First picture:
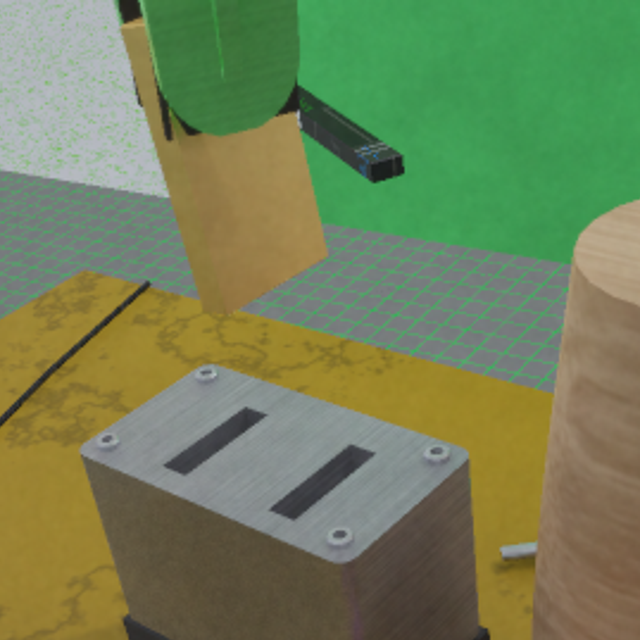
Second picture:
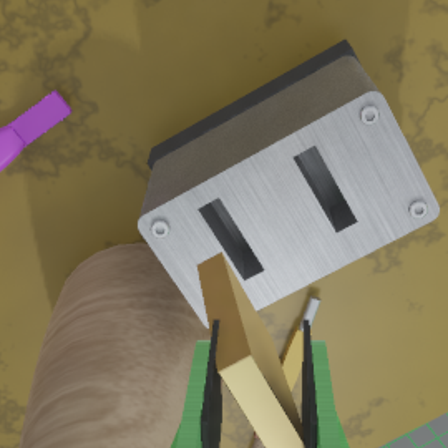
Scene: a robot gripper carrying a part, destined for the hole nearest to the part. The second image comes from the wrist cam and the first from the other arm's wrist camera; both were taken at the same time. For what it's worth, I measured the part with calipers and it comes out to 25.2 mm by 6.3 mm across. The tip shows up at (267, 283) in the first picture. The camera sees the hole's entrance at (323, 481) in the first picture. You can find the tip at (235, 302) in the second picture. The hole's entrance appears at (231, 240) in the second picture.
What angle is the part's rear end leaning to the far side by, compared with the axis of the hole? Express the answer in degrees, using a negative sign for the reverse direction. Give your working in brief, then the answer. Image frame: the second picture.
If it were straight, the part would be seen about 29° from end-on
It's seen about 26° from end-on
Its rear end leans 29 - 26 = 3° to the near side, so its tip points to the far side
So: -3

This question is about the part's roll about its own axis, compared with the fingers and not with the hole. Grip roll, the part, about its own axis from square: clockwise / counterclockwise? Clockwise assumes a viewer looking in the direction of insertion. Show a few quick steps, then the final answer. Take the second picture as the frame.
Across its tip, its midline runs from (223, 309) to (247, 296)
Square in the fingers, that would run from (221, 303) to (249, 301)
So it's rolled about 26° counterclockwise
So: counterclockwise

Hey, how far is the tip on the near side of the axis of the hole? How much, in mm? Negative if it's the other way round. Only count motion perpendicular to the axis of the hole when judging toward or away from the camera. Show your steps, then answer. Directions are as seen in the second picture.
The second picture: tip at (235, 302), hole at (231, 240)
The first picture: tip at (267, 283), hole at (323, 481)
Let g be the gap along the axis, d the offset away from the second picture's camera, and s the offset to the right in the second picture
s ≈ 0.7 mm
In the second picture it looks 14.1 mm out along the axis: 0.41 g + 0.91 d = 14.1
In the first picture it looks 35.5 mm out along the axis: 0.82 g + 0.15 d + 0.55 s = 35.5
Solving: g = 43.6 mm, d = -4.1 mm
So: +4.1

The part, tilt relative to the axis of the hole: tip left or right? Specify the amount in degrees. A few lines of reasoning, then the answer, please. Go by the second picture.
Tip at (235, 302)
30 mm back along its center line: (254, 370)
If it were straight, that would be at (236, 378)
The difference has a component of 18.0 px right
At about 5.24 px/mm, that's 18.0 / 5.24 = 3.4 mm
Its rear end leans asin(3.4 / 30) = 7° that way, so its tip points left
So: left, 7°

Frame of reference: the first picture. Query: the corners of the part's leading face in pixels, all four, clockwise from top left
(203, 311), (303, 253), (328, 256), (227, 316)

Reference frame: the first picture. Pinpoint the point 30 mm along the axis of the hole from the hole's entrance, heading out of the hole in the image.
(302, 347)

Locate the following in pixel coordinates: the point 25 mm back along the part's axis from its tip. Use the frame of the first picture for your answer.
(230, 140)

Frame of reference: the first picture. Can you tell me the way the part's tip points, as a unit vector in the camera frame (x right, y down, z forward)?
[0.21, 0.80, 0.56]

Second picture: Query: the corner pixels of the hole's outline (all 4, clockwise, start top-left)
(197, 209), (219, 197), (265, 270), (244, 281)

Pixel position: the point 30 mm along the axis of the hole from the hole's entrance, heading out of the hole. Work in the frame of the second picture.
(232, 290)

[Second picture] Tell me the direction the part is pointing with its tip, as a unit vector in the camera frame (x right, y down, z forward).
[-0.16, -0.35, 0.92]

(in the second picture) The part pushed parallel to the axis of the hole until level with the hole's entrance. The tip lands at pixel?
(234, 226)

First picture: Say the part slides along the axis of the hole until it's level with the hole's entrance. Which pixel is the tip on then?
(302, 485)

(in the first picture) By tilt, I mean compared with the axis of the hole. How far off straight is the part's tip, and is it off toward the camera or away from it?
6°, toward the camera

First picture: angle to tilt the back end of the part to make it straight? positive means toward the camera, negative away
+6°
